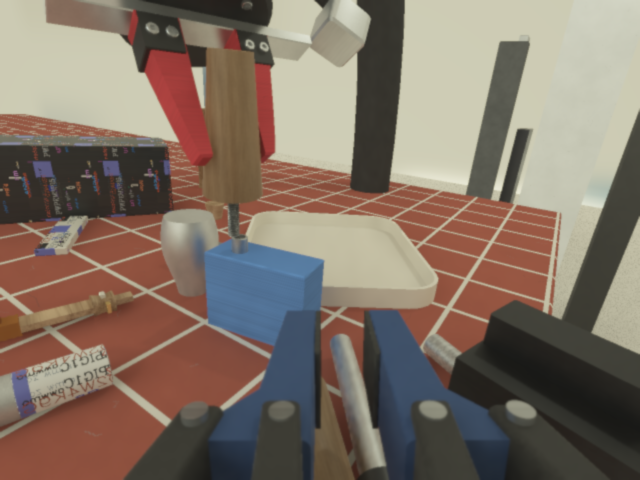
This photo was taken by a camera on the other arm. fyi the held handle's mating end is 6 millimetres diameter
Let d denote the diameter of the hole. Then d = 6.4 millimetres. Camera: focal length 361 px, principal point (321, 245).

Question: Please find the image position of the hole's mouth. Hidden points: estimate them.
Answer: (239, 236)
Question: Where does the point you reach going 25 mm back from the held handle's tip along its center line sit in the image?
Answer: (233, 190)
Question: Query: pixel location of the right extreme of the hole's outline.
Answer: (245, 236)
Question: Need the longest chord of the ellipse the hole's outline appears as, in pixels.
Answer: 12
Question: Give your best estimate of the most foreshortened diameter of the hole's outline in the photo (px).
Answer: 4
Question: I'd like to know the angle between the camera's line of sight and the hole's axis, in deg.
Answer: 69
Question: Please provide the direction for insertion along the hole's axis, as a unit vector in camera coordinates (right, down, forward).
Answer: [-0.07, 0.93, 0.37]
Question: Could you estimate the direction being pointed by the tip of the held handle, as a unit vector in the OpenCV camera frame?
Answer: [-0.10, 0.88, 0.47]
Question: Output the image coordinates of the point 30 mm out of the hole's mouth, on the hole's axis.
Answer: (238, 181)
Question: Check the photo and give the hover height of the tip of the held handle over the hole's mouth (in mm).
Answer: 1.8
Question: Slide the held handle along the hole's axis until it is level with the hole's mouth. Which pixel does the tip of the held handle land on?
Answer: (233, 238)
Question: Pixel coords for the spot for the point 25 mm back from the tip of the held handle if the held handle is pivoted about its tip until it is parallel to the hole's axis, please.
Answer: (232, 188)
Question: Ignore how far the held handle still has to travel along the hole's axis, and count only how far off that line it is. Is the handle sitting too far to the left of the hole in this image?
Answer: Yes
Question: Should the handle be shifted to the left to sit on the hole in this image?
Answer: No
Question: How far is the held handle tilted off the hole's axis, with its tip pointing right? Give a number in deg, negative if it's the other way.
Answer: 0
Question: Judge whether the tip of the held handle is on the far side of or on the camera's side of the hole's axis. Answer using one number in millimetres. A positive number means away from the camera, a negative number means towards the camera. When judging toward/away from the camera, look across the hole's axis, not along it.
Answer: -2.1
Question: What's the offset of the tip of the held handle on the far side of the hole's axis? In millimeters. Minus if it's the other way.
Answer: -2.1
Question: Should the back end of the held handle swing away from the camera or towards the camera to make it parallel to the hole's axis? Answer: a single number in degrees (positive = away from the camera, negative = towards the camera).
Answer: 6
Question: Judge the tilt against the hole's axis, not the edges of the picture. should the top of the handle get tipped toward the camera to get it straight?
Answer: no
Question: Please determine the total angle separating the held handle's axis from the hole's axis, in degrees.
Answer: 6
